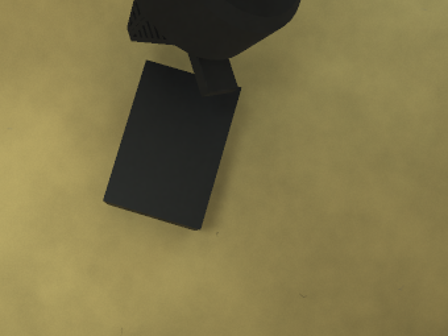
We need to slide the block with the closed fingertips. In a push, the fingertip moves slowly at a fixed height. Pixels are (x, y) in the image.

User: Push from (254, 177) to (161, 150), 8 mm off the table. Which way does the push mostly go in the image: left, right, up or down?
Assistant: left

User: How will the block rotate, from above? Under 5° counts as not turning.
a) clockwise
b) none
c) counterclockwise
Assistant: b
